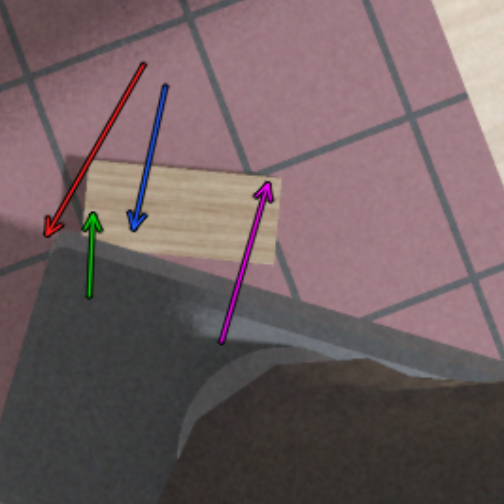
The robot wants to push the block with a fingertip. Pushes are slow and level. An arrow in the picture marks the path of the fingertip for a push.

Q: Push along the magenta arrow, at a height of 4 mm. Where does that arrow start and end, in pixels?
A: From (221, 342) to (267, 183)

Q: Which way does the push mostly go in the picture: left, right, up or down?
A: up

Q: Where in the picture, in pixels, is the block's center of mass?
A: (180, 210)

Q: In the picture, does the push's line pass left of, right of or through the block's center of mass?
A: Right of it

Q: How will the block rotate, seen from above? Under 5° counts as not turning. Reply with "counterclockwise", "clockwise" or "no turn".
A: counterclockwise
